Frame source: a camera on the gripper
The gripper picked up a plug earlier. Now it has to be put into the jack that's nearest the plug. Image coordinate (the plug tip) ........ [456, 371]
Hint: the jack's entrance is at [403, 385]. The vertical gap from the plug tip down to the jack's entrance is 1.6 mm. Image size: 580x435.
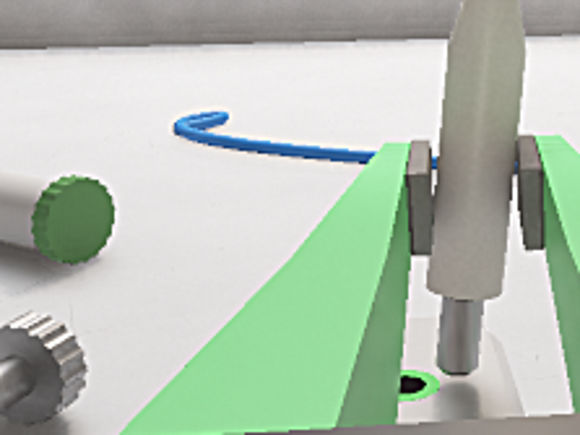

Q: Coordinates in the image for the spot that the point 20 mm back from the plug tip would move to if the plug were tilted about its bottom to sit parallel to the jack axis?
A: [454, 223]
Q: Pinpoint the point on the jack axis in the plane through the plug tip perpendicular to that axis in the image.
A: [403, 374]
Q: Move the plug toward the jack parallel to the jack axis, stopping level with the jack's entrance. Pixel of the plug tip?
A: [456, 382]
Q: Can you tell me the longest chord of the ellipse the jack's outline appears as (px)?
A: 45
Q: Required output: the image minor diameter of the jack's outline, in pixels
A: 19
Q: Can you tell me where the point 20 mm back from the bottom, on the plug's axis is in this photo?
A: [470, 220]
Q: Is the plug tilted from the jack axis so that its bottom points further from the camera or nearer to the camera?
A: Nearer
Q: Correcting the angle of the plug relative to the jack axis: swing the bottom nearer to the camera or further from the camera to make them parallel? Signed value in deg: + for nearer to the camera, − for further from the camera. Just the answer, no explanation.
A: -4
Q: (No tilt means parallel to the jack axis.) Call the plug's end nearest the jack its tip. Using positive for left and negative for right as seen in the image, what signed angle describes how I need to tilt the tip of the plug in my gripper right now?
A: -6°
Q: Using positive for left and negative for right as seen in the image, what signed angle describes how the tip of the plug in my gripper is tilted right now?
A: 6°
